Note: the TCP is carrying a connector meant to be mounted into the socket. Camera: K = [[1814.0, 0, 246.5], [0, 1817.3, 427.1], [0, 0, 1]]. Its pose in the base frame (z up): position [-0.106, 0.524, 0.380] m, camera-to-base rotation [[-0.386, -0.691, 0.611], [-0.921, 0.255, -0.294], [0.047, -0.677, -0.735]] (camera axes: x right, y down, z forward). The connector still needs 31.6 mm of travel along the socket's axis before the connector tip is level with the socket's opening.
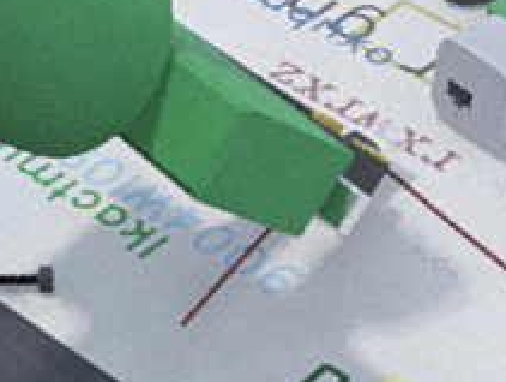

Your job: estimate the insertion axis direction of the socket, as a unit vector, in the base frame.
[0.32, -0.95, 0.00]

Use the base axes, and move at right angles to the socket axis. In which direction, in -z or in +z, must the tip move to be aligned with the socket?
+z

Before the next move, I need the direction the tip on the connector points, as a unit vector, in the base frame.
[0.35, -0.93, -0.07]

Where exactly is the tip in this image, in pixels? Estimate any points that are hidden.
(395, 134)

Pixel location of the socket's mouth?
(459, 94)

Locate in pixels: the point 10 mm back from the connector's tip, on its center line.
(375, 144)

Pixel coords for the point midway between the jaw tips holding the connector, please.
(347, 161)

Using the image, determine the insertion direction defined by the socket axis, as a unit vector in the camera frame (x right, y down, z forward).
[0.75, -0.46, 0.47]

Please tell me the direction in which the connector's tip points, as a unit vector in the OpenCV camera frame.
[0.72, -0.43, 0.54]

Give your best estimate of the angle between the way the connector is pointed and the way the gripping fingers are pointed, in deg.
37

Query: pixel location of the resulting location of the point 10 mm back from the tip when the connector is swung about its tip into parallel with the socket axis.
(374, 145)

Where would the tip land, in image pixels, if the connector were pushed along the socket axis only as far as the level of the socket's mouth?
(459, 100)

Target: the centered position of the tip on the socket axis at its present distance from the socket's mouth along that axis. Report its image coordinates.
(395, 128)
